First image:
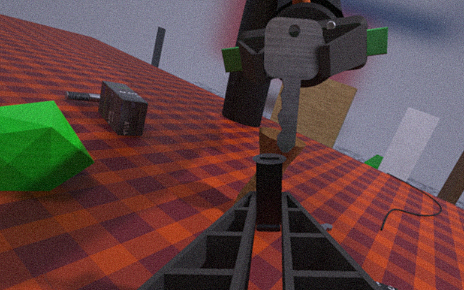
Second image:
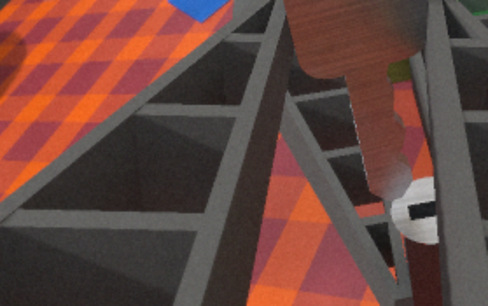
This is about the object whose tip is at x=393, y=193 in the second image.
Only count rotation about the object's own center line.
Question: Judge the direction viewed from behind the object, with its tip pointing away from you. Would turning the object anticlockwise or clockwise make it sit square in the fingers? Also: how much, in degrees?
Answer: 13° clockwise
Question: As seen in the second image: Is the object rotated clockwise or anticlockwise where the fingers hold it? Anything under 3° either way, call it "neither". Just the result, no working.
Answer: anticlockwise
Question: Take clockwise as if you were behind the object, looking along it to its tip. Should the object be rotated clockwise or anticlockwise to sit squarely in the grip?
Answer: clockwise
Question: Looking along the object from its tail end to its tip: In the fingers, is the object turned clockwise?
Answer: no
